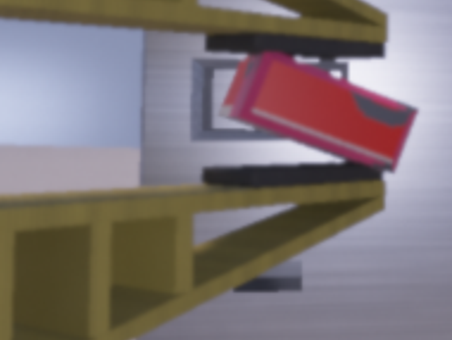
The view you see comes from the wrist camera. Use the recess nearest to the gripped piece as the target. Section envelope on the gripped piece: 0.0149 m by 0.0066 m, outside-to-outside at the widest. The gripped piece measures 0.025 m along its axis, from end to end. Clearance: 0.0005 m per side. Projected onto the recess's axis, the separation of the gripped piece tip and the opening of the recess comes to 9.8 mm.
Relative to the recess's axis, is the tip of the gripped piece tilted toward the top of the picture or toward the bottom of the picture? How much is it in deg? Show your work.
Tip at (294, 111)
20 mm back along its center line: (325, 112)
If it were straight, that would be at (282, 114)
The difference has a component of 2.0 px toward the top of the picture
At about 10.7 px/mm, that's 2.0 / 10.7 = 0.2 mm
Its back end leans asin(0.2 / 20) = 1° that way, so its tip points toward the bottom of the picture
Answer: 1° down
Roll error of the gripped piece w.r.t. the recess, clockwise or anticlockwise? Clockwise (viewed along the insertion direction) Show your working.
Across its tip, its midline runs from (285, 132) to (302, 91)
Matched to the recess, that would run from (293, 133) to (294, 89)
So it's rolled about 20° clockwise
Answer: Clockwise
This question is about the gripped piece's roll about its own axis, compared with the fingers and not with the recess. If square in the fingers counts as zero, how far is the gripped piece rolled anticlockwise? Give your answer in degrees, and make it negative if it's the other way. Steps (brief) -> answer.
Across its tip, its midline runs from (285, 132) to (302, 91)
Square in the fingers, that would run from (293, 133) to (294, 89)
So it's rolled about 20° clockwise
Answer: -20
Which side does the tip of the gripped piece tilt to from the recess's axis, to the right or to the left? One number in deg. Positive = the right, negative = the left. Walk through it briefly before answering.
Tip at (294, 111)
20 mm back along its center line: (325, 112)
If it were straight, that would be at (282, 114)
The difference has a component of 42.5 px to the right
At about 11.13 px/mm, that's 42.5 / 11.13 = 3.8 mm
Its back end leans asin(3.8 / 20) = 11° that way, so its tip points to the left
Answer: -11
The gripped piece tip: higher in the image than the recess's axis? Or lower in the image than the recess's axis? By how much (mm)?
1.2 mm lower
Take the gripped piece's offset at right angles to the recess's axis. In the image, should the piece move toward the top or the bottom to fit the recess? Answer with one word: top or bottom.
top
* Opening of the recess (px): (271, 100)
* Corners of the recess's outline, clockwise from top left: (201, 67), (339, 70), (338, 132), (200, 131)
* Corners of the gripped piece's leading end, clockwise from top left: (244, 69), (357, 112), (341, 152), (227, 110)
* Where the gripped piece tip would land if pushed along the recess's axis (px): (298, 110)
